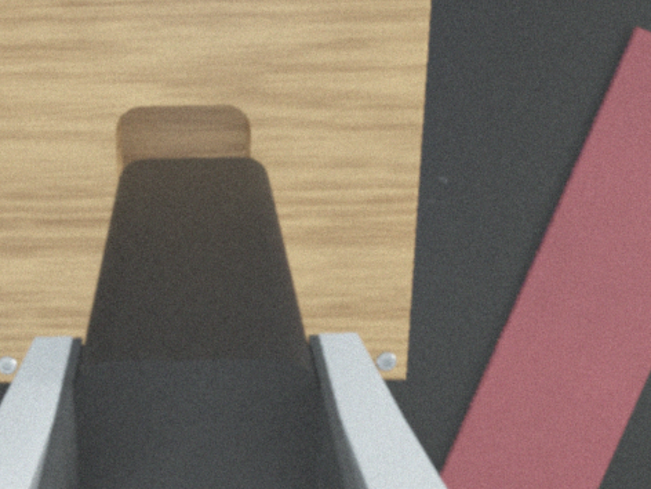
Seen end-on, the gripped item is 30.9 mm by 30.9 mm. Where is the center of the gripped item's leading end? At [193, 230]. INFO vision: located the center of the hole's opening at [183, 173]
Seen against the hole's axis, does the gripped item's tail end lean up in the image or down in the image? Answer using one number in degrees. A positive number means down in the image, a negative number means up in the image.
6
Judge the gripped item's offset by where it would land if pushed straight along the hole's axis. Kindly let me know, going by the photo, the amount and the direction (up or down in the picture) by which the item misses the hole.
Down, 3.9 mm
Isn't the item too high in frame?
No
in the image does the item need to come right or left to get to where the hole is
left
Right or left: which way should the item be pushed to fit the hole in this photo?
It should be pushed to the left.
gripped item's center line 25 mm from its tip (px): [194, 274]
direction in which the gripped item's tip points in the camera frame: [0.04, -0.45, 0.89]
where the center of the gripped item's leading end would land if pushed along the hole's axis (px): [193, 189]
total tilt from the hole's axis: 6°
